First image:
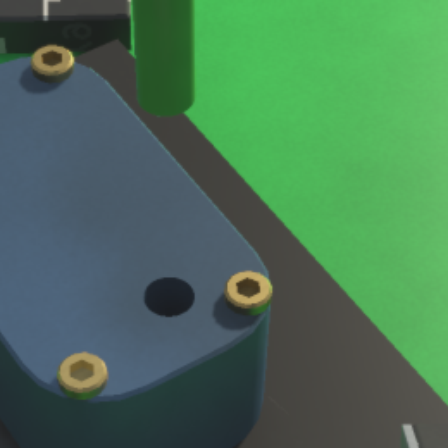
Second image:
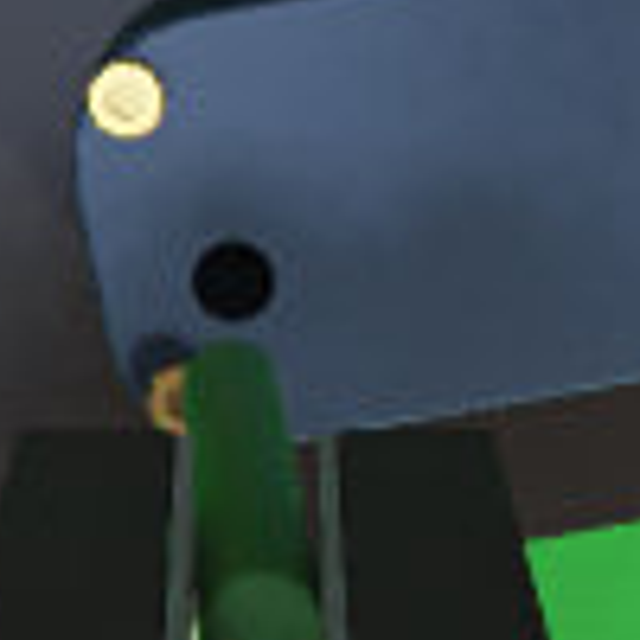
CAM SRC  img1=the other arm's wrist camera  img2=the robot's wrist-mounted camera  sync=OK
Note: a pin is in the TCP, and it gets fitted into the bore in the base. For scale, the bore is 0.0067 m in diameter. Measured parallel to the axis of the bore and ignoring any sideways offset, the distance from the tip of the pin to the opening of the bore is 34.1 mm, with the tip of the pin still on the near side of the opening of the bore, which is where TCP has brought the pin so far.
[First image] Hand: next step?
Tilt the pin's tail end 2° toward the viewer, pivoting on its tip. Then push it straight in.
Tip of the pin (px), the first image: (166, 98)
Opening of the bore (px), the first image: (169, 296)
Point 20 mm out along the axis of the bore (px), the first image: (167, 188)
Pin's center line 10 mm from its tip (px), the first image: (163, 24)
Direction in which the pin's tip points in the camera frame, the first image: [0.01, 0.58, 0.82]
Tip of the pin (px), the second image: (229, 383)
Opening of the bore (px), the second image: (233, 281)
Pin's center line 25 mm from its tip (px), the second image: (242, 484)
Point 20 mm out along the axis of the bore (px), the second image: (231, 337)
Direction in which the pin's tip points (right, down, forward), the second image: [-0.04, -0.28, 0.96]
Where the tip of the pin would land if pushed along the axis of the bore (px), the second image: (233, 281)
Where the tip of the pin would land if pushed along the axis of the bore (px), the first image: (169, 296)
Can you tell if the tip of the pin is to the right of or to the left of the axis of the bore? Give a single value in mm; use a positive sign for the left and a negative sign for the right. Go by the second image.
0.0
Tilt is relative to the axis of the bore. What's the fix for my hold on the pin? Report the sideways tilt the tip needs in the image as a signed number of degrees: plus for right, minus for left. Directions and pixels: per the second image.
2°
